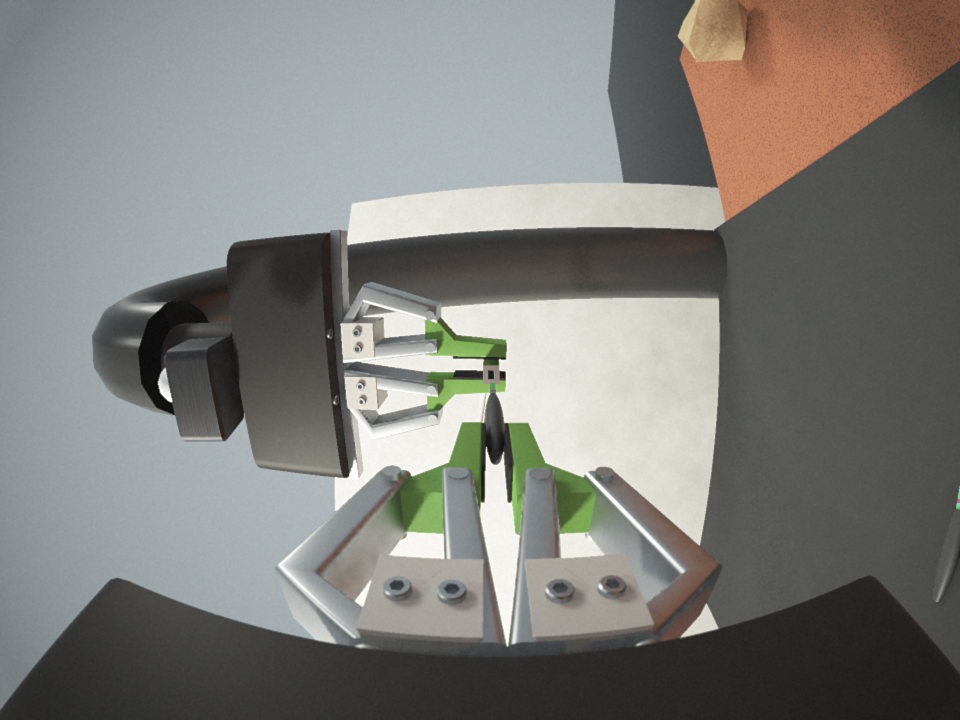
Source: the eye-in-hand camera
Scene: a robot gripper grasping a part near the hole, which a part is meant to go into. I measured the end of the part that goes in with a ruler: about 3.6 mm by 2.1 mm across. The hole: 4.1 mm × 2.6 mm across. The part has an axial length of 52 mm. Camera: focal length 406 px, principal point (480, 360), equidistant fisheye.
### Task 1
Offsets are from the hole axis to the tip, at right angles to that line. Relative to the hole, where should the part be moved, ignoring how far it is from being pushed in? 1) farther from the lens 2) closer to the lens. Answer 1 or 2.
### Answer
1

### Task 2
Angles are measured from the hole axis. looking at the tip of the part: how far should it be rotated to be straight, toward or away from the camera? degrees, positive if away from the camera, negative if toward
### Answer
+4°

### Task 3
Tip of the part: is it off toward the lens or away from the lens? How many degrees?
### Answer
Toward the lens, 4°
